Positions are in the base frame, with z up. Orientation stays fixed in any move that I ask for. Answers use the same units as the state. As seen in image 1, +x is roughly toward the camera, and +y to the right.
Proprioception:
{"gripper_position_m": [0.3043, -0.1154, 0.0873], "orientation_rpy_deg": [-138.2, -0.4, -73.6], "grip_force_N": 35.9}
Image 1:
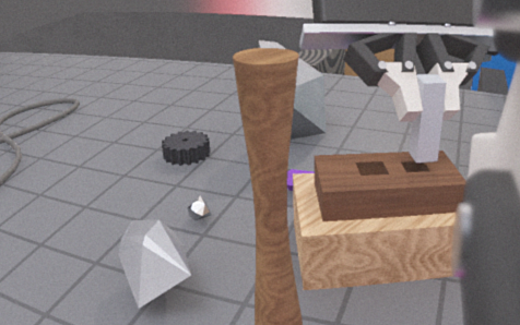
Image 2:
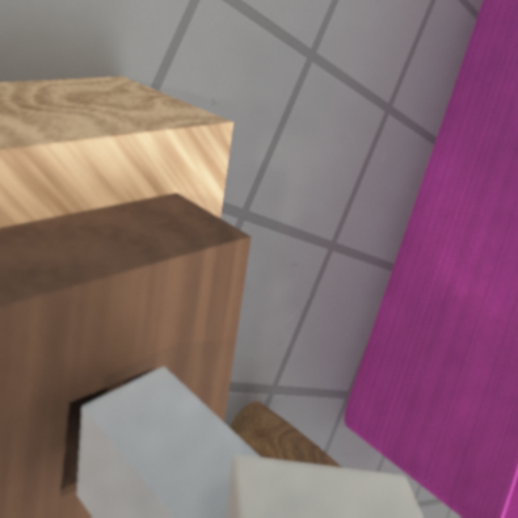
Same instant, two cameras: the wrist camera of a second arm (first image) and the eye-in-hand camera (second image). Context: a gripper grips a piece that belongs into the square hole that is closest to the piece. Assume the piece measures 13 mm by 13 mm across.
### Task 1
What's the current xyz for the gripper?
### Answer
[0.3043, -0.1154, 0.0873]

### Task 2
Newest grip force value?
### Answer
35.9 N
